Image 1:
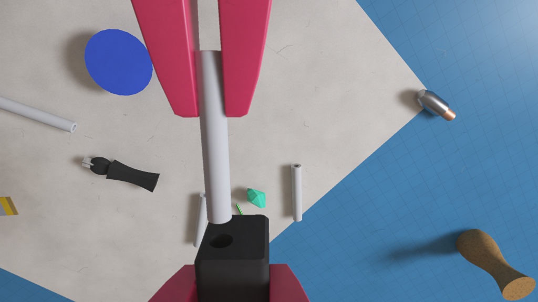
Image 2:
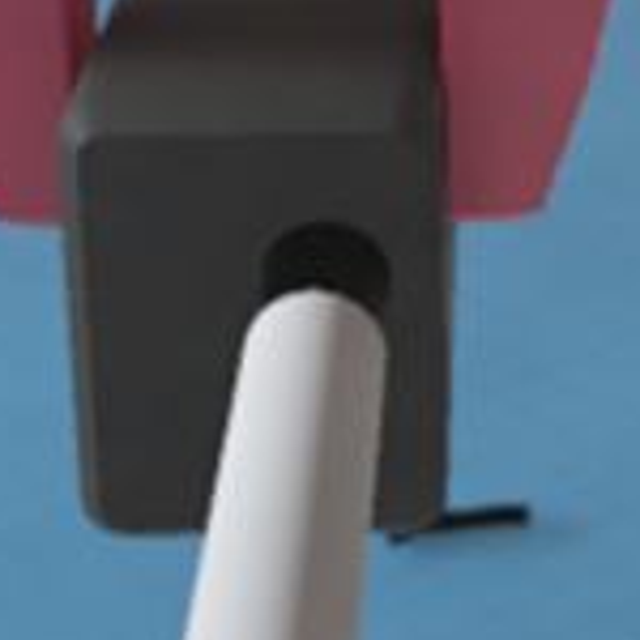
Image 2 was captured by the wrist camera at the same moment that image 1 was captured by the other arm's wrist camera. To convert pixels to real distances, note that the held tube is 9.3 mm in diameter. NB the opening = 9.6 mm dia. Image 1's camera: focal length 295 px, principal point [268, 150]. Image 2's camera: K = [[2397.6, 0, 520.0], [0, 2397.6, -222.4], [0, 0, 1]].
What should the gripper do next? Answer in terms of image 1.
It's lined up and straight, so guide it straight in.
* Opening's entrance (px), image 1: [221, 240]
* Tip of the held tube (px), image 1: [219, 217]
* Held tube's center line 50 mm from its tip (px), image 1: [211, 84]
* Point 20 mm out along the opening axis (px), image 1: [218, 194]
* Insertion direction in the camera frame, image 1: [0.01, 0.95, 0.31]
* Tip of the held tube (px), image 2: [315, 355]
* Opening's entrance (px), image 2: [326, 281]
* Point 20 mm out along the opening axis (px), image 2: [304, 432]
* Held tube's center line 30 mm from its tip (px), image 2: [275, 631]
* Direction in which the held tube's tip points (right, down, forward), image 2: [-0.01, -0.27, 0.96]
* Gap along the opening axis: 10.4 mm
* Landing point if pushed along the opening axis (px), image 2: [326, 281]
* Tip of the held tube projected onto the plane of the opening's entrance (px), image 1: [221, 240]
